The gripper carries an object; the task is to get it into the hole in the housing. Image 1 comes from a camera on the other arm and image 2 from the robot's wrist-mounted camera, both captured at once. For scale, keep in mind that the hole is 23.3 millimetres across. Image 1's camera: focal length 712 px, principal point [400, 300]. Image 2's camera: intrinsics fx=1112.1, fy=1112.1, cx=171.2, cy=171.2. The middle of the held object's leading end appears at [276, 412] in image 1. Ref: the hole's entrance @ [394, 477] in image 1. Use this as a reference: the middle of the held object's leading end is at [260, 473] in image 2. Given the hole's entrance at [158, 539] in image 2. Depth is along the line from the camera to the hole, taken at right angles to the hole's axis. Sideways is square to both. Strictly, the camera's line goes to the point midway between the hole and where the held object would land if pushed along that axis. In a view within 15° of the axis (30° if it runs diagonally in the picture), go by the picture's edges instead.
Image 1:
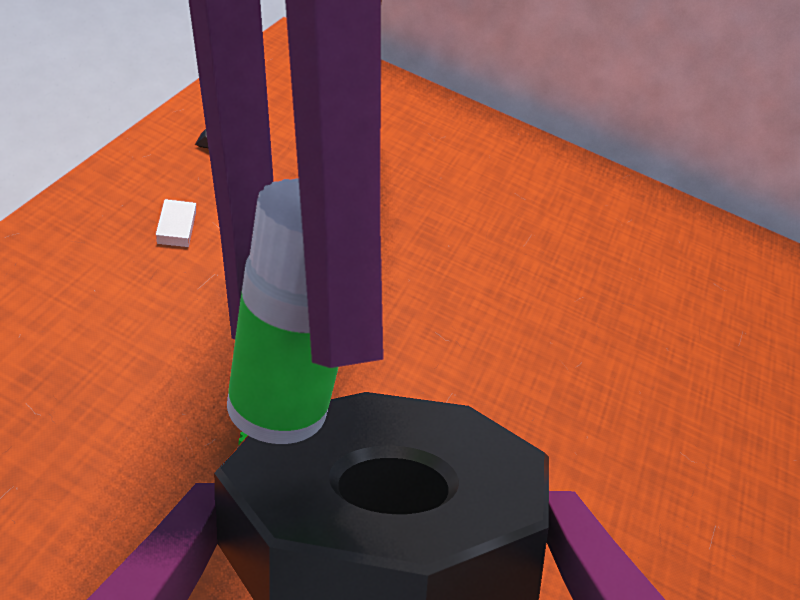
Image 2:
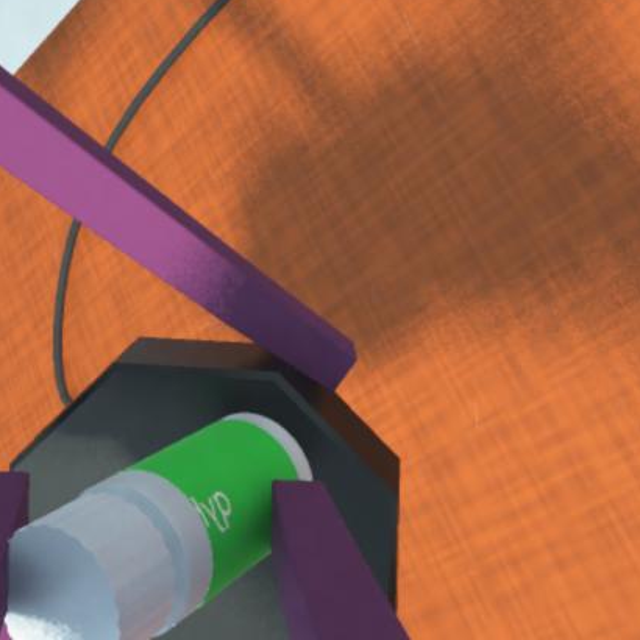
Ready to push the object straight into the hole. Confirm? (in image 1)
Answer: Not yet. Tilt the object's tail end 9.1° left and 19.3° away from the camera, pivoting on its leading end. Move the object 25.3 mm right and 8.4 mm towards the camera. Then guide it straight in.
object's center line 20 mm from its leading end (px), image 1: [289, 342]
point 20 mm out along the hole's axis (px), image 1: [399, 389]
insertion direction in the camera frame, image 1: [-0.05, 0.96, 0.29]
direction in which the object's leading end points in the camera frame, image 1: [-0.23, 0.79, 0.57]
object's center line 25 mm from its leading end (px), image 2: [173, 528]
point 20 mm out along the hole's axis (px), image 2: [128, 596]
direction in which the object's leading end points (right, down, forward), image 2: [0.56, -0.09, 0.82]
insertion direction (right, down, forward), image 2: [0.22, -0.13, 0.97]
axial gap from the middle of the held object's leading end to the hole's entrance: 10.2 mm
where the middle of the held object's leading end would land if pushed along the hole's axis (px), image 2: [269, 450]
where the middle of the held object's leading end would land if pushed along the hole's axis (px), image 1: [276, 455]
